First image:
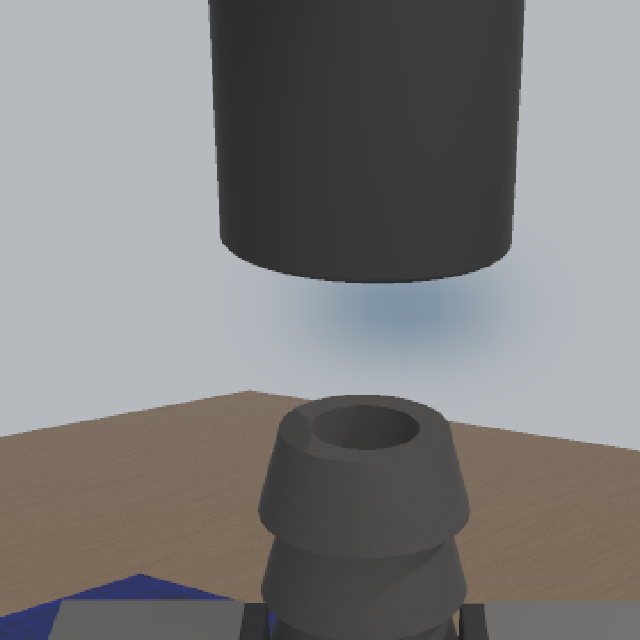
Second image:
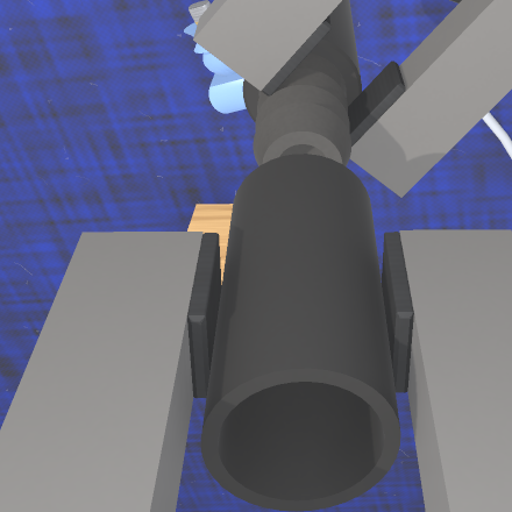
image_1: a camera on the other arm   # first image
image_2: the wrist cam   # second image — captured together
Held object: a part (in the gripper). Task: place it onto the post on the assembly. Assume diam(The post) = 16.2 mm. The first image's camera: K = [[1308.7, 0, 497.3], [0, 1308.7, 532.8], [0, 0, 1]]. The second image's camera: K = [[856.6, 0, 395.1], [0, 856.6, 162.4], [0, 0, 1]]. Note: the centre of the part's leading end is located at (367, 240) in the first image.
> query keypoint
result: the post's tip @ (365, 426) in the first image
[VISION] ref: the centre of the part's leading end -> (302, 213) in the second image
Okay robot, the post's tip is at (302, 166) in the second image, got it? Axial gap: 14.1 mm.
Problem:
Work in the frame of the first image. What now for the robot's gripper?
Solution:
It's lined up and straight, so guide it straight on.
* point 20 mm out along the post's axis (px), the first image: (366, 151)
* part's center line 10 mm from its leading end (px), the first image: (368, 89)
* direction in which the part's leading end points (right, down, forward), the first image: [-0.05, 0.88, 0.47]
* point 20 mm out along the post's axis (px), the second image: (302, 237)
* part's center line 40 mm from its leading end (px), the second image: (302, 422)
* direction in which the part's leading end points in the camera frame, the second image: [-0.09, -0.48, 0.87]
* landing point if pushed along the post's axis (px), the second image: (302, 165)
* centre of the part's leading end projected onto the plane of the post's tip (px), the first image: (366, 427)

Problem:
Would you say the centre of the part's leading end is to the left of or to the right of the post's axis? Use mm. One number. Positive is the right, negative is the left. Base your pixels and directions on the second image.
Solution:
0
